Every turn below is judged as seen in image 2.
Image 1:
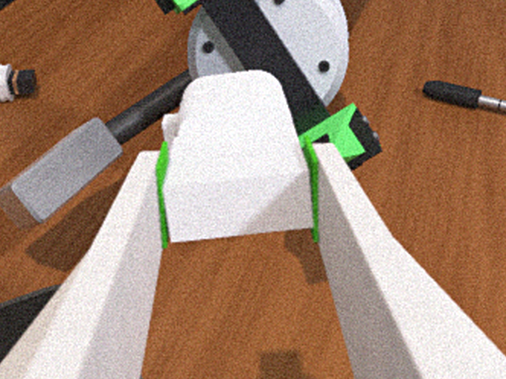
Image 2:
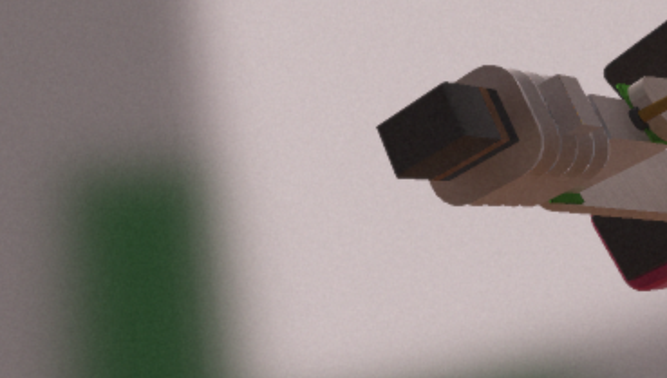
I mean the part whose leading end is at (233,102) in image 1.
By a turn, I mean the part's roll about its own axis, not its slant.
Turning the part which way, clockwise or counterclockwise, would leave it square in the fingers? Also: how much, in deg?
4 deg counterclockwise
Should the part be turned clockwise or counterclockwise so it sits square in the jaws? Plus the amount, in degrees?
4 deg counterclockwise
